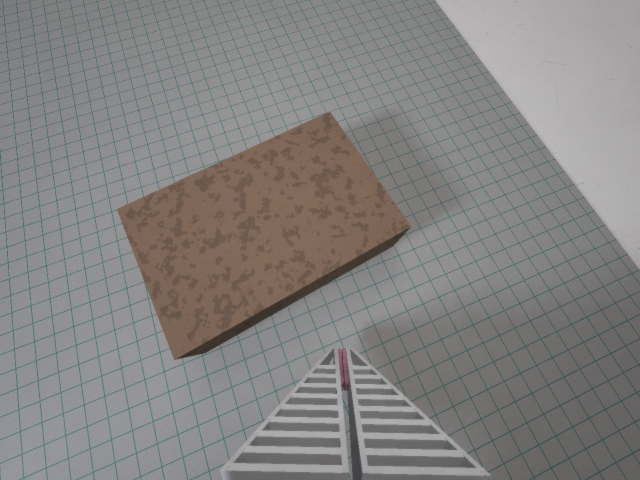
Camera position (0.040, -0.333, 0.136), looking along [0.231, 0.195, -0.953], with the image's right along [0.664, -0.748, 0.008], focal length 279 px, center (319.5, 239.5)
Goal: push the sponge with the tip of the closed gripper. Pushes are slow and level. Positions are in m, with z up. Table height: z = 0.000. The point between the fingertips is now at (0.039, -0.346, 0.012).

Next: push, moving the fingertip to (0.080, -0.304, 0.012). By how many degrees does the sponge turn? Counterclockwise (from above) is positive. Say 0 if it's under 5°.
23

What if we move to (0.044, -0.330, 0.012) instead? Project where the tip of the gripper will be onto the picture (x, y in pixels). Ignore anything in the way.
(319, 314)

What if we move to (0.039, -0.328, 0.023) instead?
(306, 319)

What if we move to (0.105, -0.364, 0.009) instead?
(461, 266)

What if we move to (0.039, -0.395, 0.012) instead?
(438, 442)

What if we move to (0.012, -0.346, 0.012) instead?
(295, 409)
